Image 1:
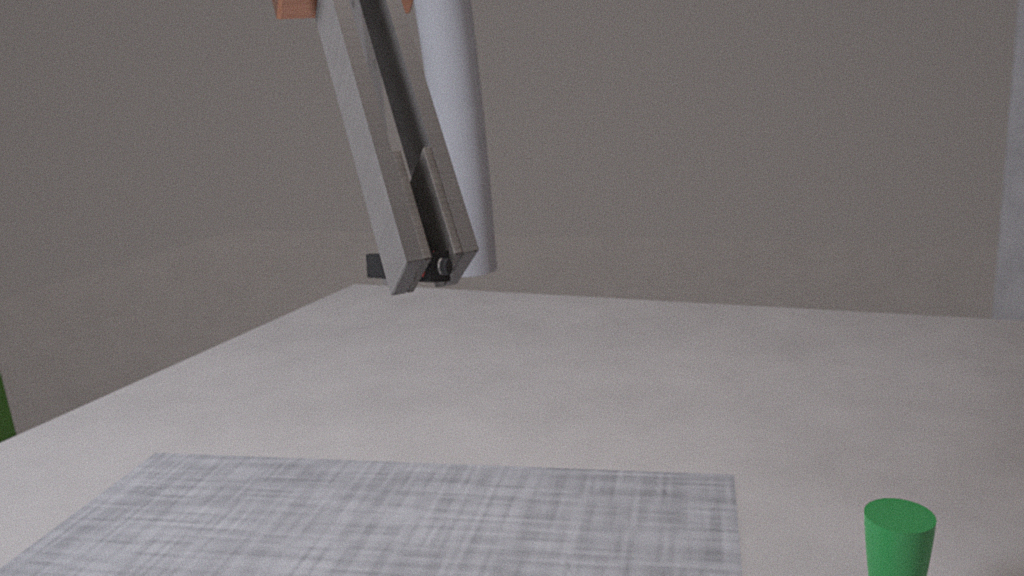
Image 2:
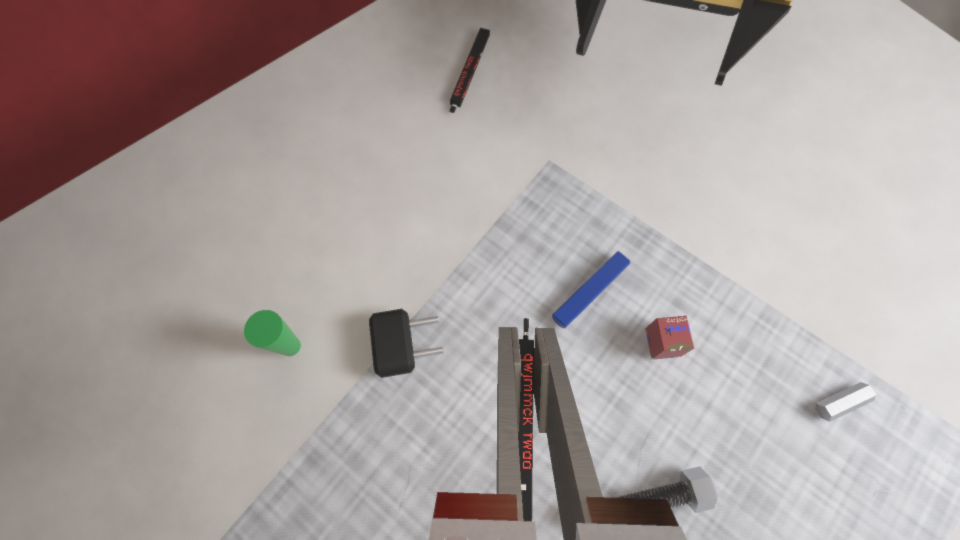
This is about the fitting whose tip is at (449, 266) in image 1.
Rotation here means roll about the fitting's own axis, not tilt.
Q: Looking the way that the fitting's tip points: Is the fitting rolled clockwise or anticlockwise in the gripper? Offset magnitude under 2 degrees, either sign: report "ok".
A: anticlockwise
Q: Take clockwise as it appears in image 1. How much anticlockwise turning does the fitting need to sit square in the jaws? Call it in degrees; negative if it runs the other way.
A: +6
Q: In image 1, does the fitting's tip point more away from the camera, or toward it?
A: toward
